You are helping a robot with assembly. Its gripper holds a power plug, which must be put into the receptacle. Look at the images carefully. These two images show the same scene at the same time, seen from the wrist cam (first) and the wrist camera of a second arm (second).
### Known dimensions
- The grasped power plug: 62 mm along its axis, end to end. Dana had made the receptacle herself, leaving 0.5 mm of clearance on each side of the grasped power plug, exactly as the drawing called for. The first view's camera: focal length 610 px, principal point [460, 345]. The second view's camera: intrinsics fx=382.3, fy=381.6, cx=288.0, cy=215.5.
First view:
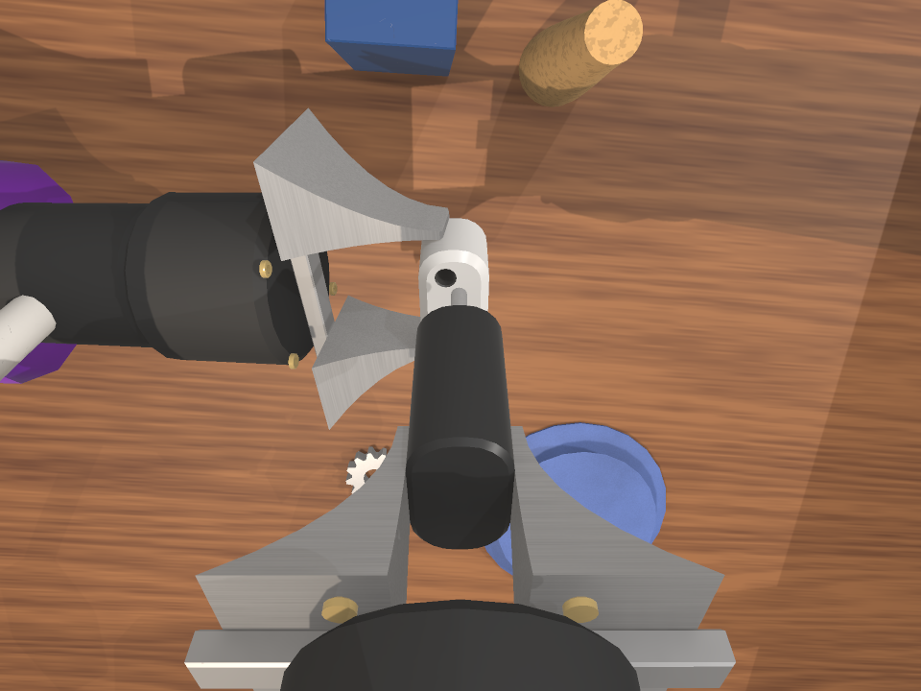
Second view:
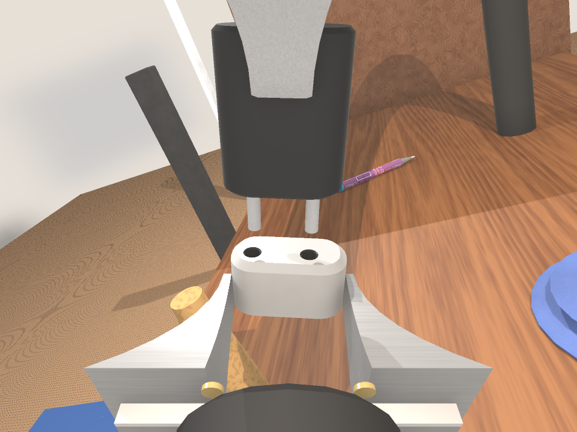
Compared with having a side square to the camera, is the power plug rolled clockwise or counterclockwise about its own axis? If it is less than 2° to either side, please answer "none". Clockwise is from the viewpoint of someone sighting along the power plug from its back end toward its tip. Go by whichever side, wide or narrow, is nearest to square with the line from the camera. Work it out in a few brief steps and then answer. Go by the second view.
Across its tip, its midline runs from [248, 228] to [317, 231]
Square to the camera, that would run from [248, 230] to [317, 230]
So it's rolled about 4° clockwise
Answer: Clockwise
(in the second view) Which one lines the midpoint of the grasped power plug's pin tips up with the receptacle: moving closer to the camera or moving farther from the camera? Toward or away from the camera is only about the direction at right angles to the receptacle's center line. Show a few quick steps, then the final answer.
The second view: tip at [282, 230], receptacle at [280, 253]
The first view: tip at [459, 321], receptacle at [446, 305]
Let g be the gap along the axis, d the offset away from the second view's camera, and s the offset to the right in the second view
s ≈ 0.7 mm
In the second view it looks 7.7 mm out along the axis: 0.81 g + 0.58 d = 7.7
In the first view it looks 3.8 mm across the axis (right is positive): 0.99 d + 0.11 s = 3.8
Solving: g = 6.8 mm, d = 3.8 mm
Answer: Closer
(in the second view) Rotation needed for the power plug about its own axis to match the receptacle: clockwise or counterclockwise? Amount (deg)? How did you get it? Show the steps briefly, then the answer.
Across its tip, its midline runs from [248, 228] to [317, 231]
Matched to the receptacle, that would run from [248, 228] to [317, 231]
So it's rolled about 0°
Answer: 0°
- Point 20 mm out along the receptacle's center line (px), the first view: [444, 349]
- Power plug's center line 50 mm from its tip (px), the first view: [460, 458]
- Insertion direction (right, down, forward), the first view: [0.00, -0.63, 0.78]
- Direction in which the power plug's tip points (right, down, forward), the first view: [-0.01, -0.63, 0.77]
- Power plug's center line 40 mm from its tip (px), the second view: [283, 109]
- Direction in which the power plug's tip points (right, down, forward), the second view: [-0.01, 0.87, 0.49]
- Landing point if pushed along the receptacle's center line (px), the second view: [282, 247]
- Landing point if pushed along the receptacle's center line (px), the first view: [459, 306]
